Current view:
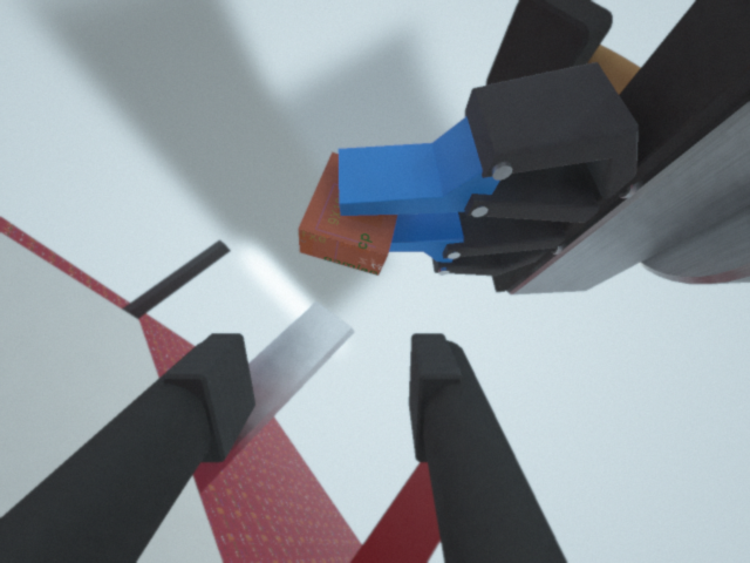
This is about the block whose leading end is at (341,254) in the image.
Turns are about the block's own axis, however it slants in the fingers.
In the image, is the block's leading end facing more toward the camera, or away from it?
toward
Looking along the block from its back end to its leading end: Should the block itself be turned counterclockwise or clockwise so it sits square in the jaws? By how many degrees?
clockwise, 9°
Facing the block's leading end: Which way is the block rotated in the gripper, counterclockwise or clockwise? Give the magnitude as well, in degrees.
clockwise, 9°
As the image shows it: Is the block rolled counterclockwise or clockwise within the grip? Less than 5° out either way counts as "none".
clockwise
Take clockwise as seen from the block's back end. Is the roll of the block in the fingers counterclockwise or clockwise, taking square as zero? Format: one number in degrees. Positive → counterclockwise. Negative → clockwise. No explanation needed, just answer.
+9
